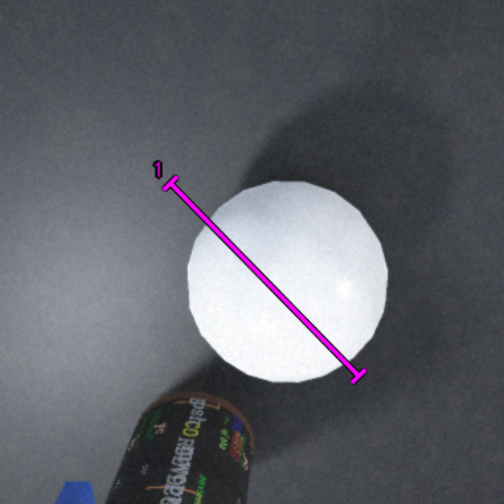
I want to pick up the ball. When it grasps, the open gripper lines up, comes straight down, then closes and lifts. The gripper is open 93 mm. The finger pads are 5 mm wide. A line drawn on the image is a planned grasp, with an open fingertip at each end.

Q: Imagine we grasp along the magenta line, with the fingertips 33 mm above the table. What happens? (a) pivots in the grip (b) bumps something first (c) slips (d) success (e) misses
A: d
